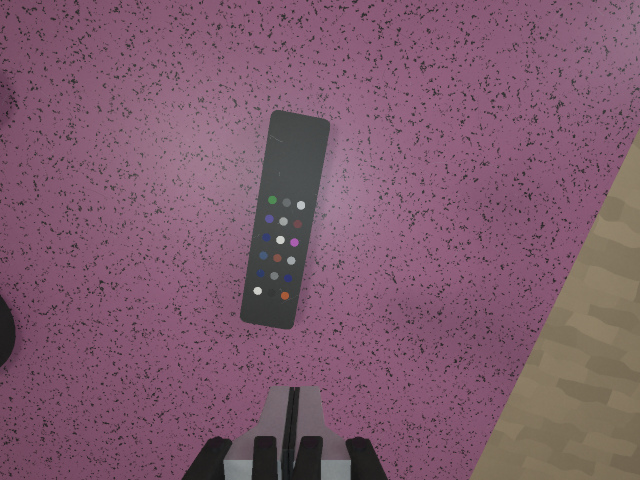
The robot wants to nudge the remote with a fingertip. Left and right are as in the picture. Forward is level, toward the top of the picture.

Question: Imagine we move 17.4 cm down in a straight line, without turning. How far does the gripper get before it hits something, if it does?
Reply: About 16.8 cm
